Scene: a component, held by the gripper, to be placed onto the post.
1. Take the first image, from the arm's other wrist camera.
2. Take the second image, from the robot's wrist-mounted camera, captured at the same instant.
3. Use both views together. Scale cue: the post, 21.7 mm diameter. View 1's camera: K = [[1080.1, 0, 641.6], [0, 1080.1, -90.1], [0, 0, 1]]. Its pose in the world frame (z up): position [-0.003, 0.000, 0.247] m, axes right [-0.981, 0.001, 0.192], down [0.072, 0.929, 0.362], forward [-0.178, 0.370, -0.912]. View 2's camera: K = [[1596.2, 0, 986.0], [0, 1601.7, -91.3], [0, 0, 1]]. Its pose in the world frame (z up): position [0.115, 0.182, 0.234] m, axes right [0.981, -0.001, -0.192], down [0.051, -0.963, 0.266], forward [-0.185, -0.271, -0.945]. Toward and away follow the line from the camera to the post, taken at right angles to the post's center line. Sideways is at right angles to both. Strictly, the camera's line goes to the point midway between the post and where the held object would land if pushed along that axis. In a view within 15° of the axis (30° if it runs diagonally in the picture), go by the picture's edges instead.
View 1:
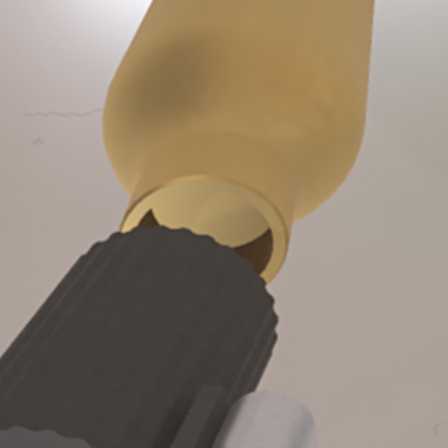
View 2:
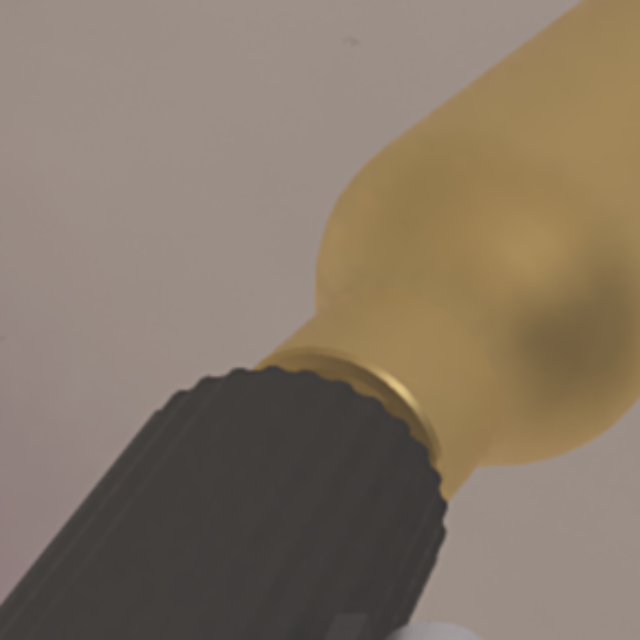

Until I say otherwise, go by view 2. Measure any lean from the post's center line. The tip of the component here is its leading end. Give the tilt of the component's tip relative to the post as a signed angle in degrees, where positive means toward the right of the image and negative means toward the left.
-10.1°
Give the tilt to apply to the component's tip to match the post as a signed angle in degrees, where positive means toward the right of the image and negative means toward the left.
+10.1°
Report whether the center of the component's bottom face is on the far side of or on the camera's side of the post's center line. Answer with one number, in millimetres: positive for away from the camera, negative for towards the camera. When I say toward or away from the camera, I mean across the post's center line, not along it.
-3.6
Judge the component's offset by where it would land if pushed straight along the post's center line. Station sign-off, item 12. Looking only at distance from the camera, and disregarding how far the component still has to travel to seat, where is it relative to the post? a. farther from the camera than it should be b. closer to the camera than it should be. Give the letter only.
b
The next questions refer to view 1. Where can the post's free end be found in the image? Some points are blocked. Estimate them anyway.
x=204, y=245
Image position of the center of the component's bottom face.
x=171, y=315
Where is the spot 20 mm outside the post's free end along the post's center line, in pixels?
x=173, y=355
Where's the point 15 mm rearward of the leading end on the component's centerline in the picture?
x=117, y=405
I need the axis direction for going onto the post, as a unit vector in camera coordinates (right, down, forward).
[-0.19, -0.36, 0.91]
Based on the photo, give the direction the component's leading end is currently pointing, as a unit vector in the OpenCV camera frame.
[0.00, -0.32, 0.95]
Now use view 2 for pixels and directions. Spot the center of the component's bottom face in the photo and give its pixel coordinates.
x=289, y=500
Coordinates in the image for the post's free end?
x=333, y=455
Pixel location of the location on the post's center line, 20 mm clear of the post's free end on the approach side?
x=189, y=602
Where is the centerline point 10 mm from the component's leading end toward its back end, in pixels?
x=237, y=585
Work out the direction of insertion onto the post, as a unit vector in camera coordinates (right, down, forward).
[0.19, -0.27, 0.94]
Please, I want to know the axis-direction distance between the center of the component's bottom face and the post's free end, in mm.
10.0 mm
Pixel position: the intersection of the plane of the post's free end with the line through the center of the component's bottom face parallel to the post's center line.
x=355, y=433
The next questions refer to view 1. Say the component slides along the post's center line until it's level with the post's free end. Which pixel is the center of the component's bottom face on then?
x=187, y=263
